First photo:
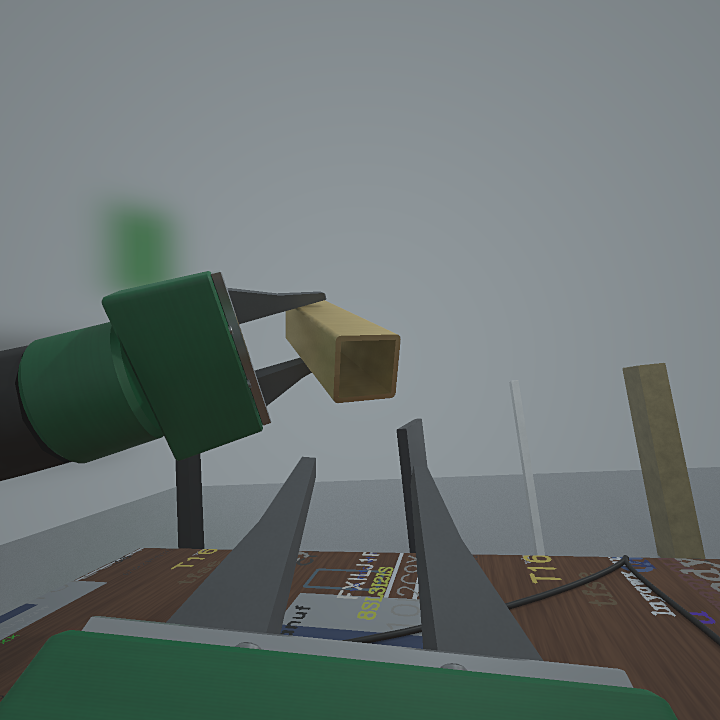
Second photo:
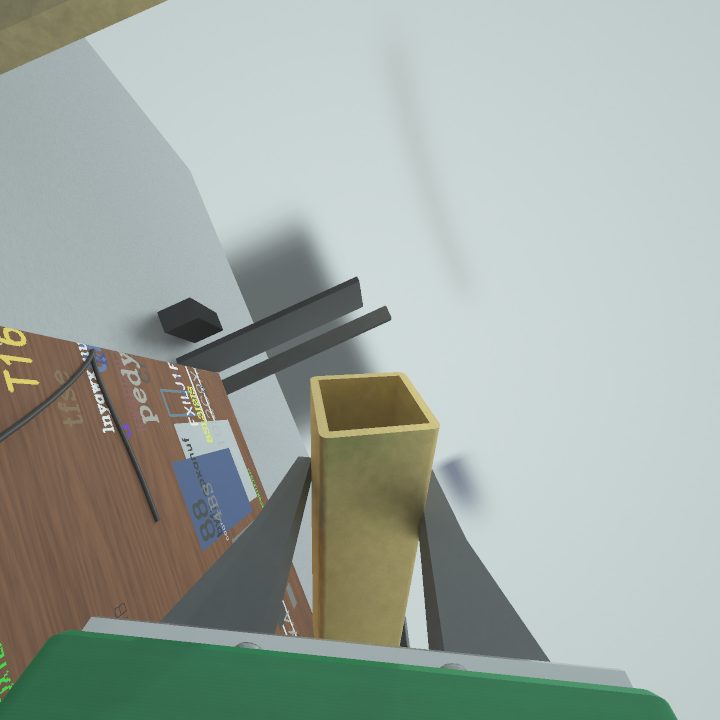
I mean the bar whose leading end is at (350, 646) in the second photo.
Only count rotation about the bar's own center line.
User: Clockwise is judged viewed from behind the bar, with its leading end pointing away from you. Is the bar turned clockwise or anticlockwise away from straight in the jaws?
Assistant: Anticlockwise

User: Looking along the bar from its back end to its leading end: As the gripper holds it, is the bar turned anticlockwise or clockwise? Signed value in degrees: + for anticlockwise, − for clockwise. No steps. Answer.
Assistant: 15
